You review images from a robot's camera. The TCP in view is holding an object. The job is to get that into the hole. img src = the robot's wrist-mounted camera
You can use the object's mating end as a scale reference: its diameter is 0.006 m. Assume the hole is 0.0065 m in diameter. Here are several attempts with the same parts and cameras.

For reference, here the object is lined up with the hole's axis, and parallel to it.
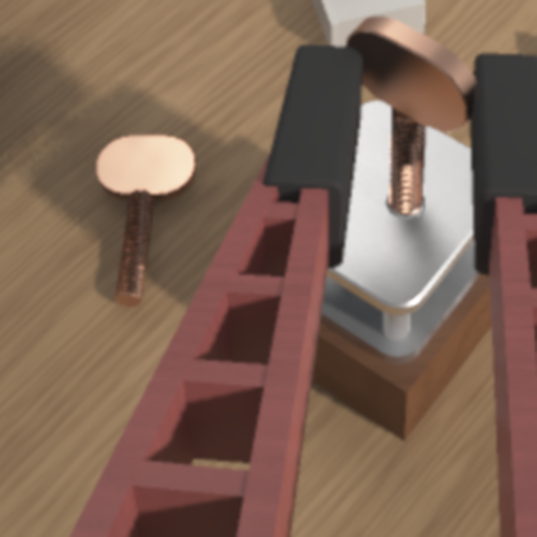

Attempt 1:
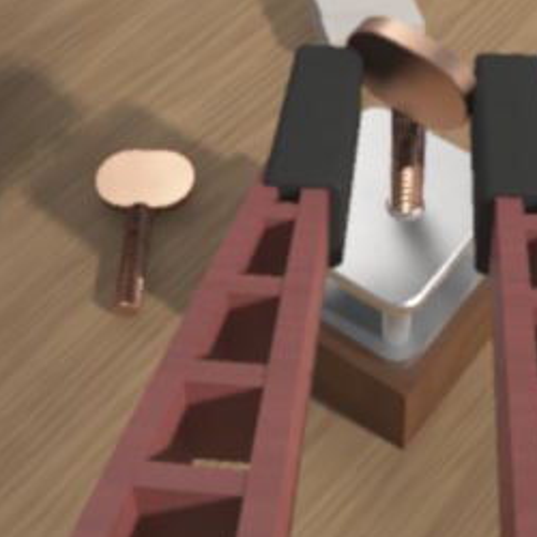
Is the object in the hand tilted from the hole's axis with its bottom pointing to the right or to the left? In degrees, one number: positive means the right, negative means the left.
0
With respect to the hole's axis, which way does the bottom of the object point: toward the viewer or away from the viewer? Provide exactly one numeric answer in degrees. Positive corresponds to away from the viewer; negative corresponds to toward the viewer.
3
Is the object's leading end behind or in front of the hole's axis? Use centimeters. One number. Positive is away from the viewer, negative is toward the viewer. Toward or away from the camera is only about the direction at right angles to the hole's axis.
0.0
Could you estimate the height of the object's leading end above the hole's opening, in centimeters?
0.1 cm

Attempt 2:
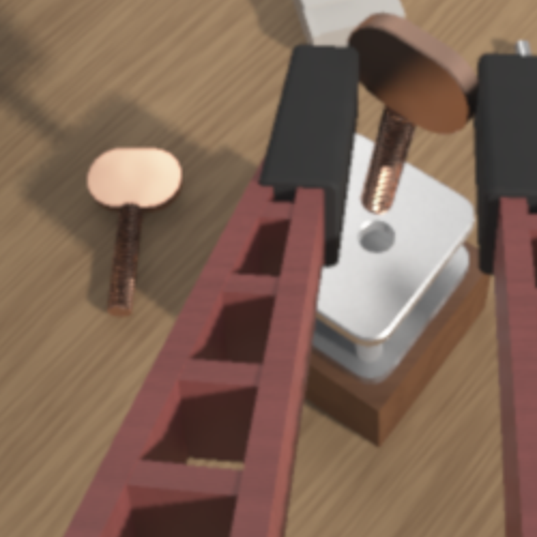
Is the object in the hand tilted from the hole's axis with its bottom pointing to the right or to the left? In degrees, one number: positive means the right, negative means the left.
-9
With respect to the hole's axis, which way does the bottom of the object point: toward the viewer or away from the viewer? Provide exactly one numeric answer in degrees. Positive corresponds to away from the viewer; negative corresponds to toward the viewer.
-4
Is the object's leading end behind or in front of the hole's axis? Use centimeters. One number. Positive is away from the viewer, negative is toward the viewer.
0.0
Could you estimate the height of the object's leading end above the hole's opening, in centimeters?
1.4 cm

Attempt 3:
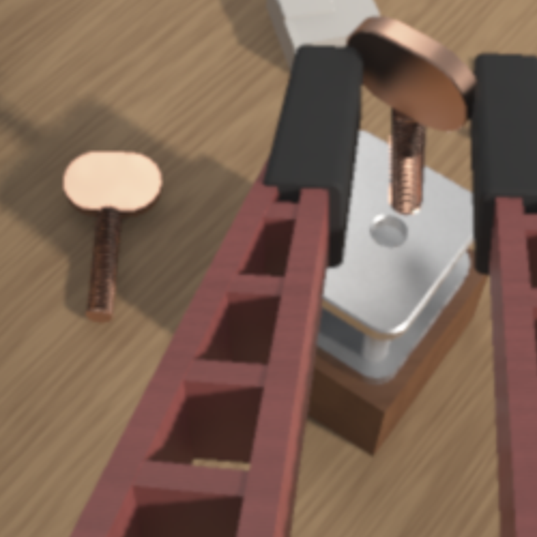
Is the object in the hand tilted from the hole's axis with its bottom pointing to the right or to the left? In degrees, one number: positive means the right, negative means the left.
5
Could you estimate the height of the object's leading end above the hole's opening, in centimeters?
1.0 cm

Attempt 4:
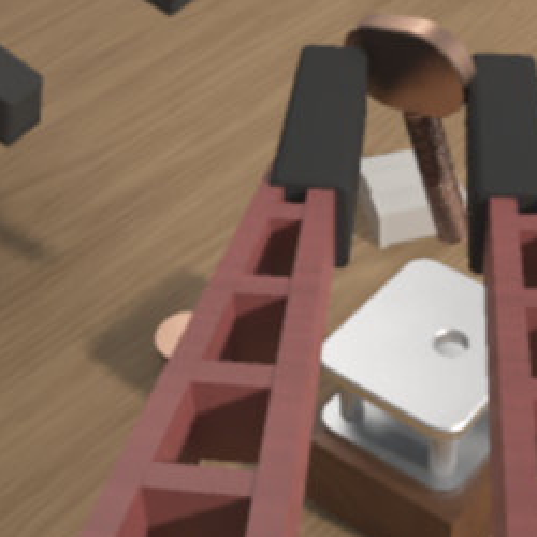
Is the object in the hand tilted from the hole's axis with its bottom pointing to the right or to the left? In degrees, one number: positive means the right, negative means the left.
13
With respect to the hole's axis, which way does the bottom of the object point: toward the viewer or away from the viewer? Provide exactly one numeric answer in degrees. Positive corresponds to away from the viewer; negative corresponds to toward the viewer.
-1
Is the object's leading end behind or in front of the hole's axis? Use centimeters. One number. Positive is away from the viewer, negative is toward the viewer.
-0.2
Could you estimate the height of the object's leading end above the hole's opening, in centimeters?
3.0 cm

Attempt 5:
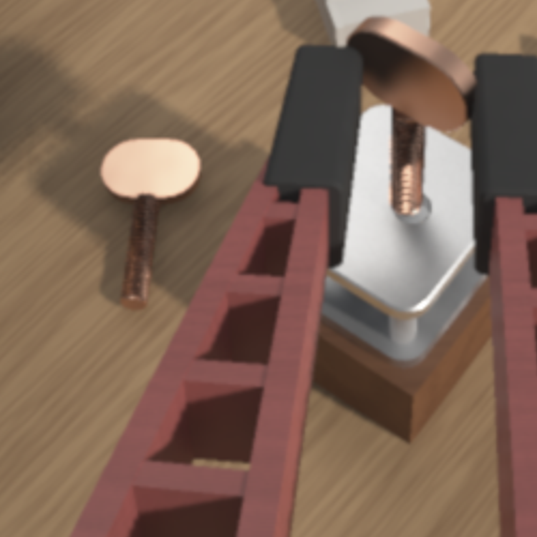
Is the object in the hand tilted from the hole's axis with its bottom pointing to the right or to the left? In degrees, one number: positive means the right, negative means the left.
0
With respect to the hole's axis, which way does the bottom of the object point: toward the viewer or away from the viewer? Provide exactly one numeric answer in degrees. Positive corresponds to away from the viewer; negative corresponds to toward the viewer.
0
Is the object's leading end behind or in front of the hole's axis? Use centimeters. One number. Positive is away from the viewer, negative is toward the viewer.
0.0
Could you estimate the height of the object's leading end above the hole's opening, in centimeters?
0.1 cm

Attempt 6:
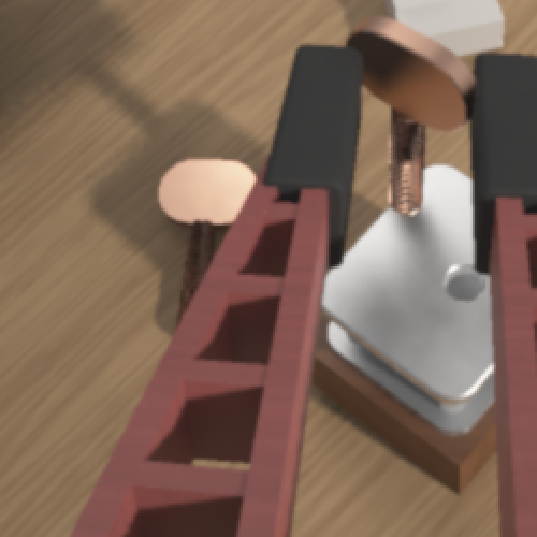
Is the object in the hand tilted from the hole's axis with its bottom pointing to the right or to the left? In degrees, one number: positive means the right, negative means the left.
-3
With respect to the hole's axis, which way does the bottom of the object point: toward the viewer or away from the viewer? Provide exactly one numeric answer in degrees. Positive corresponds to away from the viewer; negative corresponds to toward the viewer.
-6
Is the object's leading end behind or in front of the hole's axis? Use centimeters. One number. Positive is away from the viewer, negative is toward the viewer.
1.6
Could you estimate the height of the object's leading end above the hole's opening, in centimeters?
0.0 cm

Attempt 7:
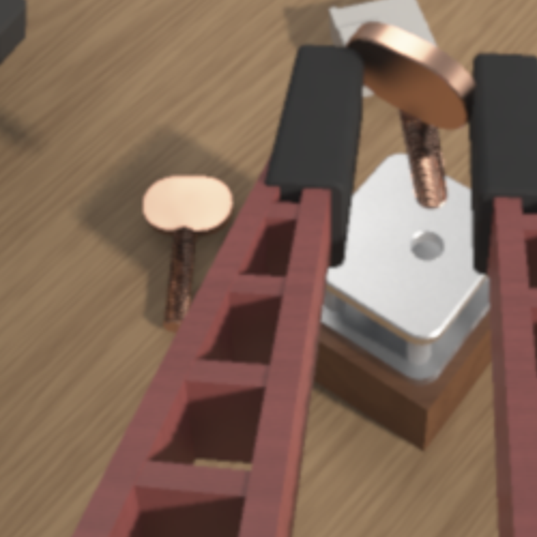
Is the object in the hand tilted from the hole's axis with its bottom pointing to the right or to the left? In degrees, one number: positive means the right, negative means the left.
7
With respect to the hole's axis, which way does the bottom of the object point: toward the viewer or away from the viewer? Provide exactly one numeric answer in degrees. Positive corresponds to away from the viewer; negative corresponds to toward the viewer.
3
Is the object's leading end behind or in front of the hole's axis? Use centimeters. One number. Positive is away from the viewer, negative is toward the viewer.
-0.8
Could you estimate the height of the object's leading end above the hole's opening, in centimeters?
2.9 cm
